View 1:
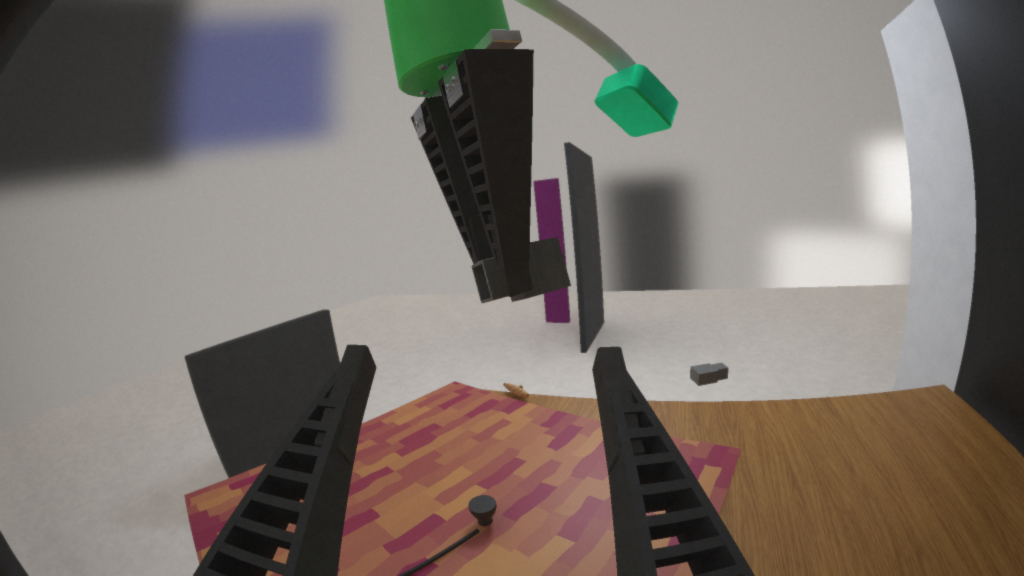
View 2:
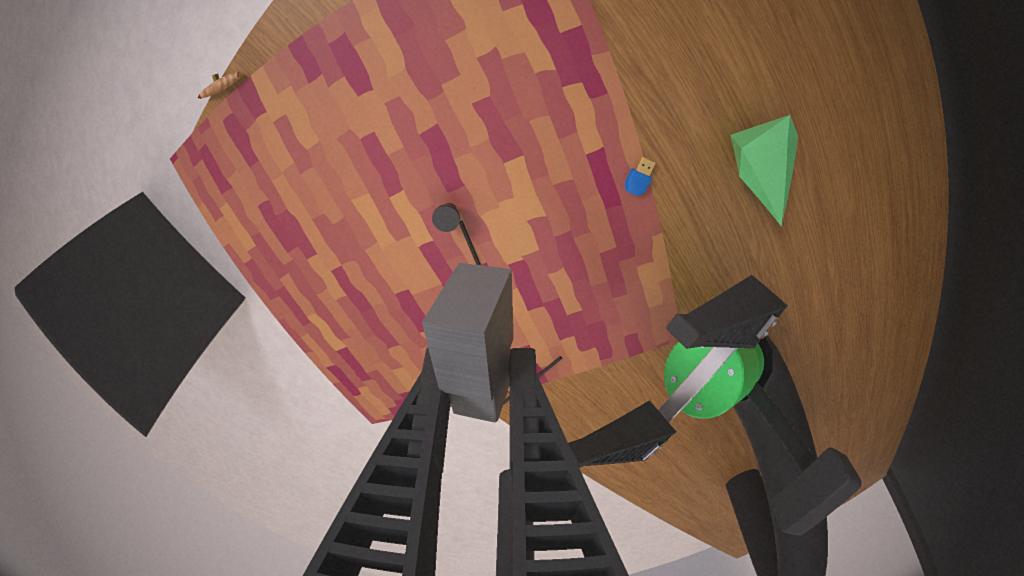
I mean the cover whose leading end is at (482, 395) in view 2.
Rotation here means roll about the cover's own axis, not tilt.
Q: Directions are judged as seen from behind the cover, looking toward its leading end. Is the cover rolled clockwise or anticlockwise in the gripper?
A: Clockwise
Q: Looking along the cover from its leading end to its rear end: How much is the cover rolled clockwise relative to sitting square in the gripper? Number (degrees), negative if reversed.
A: -14
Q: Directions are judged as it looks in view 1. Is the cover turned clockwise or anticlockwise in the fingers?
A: Anticlockwise
